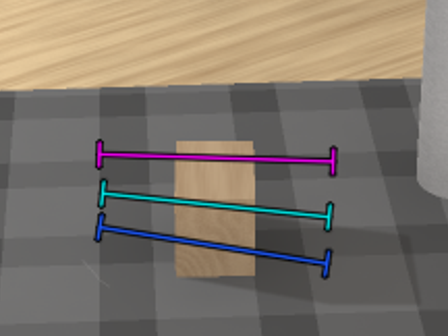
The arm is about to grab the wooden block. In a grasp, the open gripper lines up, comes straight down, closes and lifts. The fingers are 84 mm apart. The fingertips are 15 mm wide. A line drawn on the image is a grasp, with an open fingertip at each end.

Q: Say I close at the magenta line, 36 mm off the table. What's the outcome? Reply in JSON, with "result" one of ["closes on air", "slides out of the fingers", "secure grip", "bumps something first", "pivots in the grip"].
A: {"result": "closes on air"}
